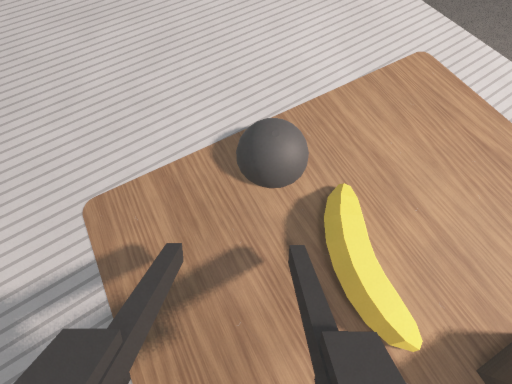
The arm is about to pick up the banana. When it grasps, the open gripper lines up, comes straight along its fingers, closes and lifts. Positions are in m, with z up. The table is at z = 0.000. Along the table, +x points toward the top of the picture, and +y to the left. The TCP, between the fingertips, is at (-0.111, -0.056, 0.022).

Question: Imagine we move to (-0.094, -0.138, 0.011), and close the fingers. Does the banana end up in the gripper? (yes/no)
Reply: yes

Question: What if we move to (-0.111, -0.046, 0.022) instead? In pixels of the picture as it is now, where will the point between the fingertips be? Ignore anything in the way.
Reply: (221, 252)

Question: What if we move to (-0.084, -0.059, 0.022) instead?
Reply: (242, 213)

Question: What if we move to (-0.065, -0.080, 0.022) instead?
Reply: (270, 188)

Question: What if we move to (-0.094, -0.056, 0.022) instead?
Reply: (236, 226)

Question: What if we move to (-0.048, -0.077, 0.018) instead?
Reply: (266, 169)
